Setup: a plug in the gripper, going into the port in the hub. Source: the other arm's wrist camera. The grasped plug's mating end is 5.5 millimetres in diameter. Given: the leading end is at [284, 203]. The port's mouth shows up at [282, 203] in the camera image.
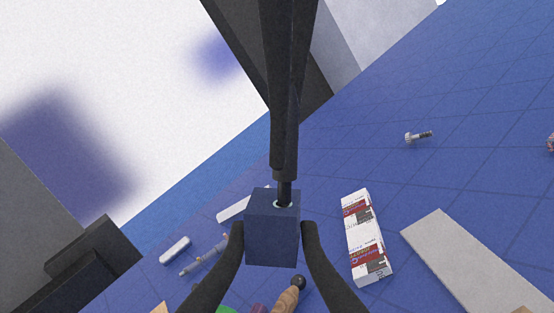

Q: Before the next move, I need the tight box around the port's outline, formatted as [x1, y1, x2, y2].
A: [275, 200, 289, 207]
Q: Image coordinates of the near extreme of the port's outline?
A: [282, 207]
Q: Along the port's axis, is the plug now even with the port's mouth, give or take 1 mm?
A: yes
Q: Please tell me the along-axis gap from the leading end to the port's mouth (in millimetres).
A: 1 mm
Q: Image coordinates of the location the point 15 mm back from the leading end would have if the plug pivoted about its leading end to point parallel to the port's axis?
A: [284, 168]
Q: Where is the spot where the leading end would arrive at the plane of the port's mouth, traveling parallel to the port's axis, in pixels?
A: [284, 205]
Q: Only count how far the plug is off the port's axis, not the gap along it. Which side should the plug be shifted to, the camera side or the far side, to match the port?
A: The far side, 1 mm.
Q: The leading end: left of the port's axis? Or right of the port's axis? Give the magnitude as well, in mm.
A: right, 1 mm
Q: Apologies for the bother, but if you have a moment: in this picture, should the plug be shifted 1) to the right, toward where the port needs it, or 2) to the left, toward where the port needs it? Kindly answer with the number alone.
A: 2
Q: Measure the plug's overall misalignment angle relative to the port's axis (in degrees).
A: 3.5 degrees
